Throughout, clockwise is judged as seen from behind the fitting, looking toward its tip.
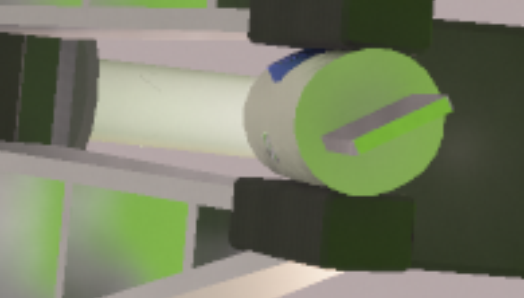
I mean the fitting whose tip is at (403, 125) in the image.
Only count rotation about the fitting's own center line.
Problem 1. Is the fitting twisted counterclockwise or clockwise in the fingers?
clockwise

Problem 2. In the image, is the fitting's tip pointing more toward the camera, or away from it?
toward

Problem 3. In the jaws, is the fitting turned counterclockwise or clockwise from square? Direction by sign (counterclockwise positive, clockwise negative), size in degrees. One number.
-29
